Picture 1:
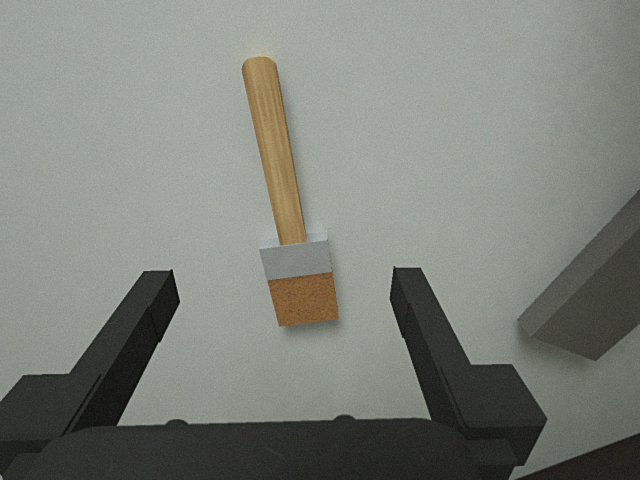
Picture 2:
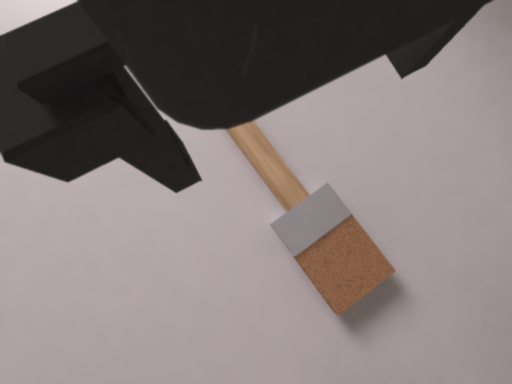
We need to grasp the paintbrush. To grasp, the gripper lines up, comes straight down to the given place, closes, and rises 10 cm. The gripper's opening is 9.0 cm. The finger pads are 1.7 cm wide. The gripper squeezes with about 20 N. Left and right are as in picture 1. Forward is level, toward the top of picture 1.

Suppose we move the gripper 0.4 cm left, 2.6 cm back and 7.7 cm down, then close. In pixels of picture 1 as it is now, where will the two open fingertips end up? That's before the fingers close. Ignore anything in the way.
[217, 247] and [355, 245]

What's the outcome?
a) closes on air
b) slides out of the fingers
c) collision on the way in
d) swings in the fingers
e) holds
a
